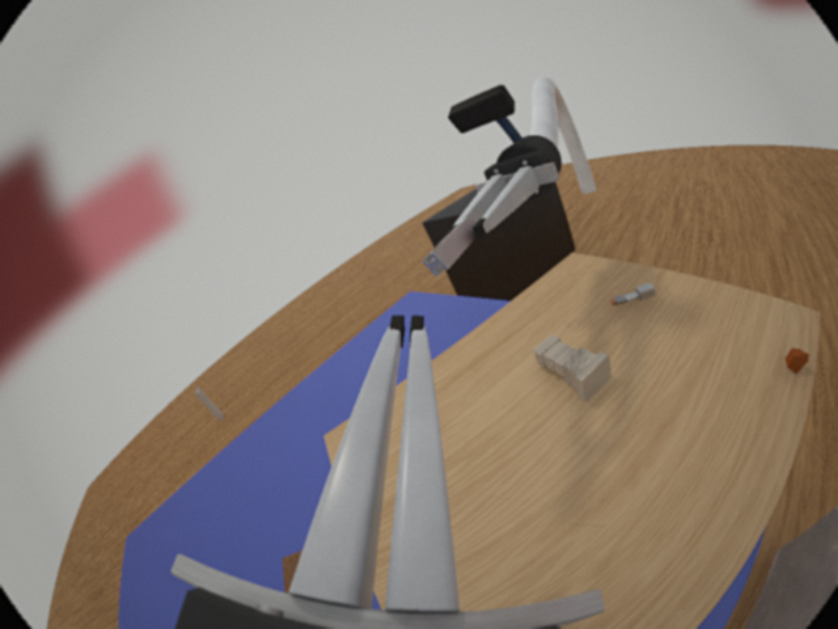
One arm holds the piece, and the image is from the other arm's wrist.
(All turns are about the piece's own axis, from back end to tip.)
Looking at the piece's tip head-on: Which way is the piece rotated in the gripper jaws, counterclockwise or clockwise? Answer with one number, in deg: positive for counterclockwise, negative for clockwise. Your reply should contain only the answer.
21.5
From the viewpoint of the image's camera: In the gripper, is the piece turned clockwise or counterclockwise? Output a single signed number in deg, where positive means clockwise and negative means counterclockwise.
-21.5
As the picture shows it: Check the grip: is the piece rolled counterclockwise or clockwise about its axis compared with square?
Counterclockwise
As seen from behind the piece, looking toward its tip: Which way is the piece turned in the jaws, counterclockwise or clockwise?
Clockwise
